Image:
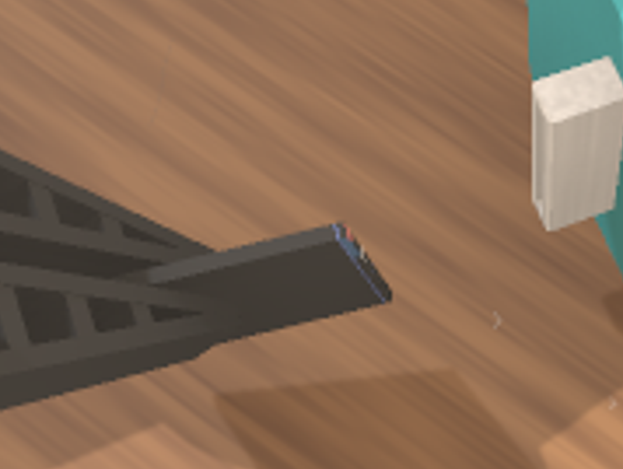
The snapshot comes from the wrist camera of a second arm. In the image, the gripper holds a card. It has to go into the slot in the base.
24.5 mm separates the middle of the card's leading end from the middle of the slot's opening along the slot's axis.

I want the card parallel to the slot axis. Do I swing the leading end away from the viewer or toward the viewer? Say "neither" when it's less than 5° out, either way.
Away
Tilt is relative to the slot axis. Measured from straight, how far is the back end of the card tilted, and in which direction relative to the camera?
11°, away from the camera
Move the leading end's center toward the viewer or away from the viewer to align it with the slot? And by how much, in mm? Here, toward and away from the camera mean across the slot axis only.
Unclear from this view: probably between 8.0 mm toward and 2.0 mm away. A closer look or another angle would help.
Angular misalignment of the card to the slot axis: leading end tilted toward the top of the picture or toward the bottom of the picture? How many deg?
6° down
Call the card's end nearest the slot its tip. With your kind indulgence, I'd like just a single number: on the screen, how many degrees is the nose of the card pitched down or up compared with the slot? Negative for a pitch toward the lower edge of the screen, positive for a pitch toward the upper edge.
-6°
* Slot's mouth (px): (539, 164)
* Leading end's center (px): (370, 264)
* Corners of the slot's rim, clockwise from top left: (536, 102), (544, 120), (542, 217), (535, 201)
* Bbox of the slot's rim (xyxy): [535, 102, 544, 217]
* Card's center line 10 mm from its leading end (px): (294, 282)
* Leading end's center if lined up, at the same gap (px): (357, 228)
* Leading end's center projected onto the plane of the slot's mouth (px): (547, 200)
